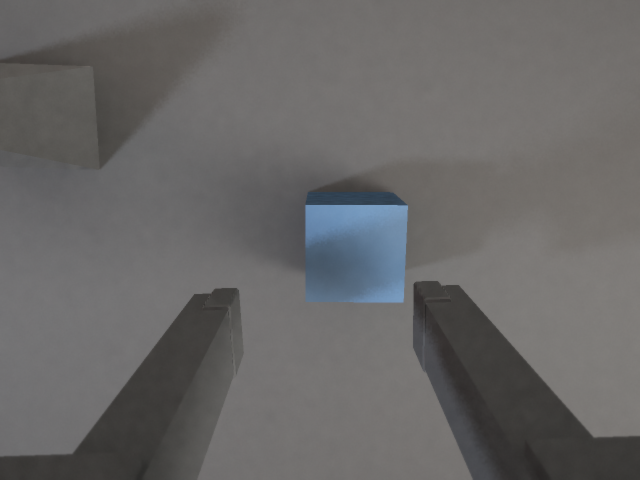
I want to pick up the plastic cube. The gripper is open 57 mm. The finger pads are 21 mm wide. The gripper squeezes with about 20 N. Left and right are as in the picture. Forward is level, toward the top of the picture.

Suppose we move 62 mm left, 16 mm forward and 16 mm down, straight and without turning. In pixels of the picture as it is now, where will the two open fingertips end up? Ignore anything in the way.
[75, 263] and [233, 257]

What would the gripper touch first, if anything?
Nothing

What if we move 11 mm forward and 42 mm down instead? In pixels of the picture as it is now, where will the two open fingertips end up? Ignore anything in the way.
[256, 258] and [395, 253]

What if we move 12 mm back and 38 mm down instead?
[257, 312] and [394, 307]

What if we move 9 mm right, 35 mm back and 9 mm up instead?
[268, 431] and [441, 425]

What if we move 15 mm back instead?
[243, 361] and [411, 356]

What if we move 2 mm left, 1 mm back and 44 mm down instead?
[252, 282] and [388, 278]

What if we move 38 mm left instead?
[126, 321] and [297, 315]
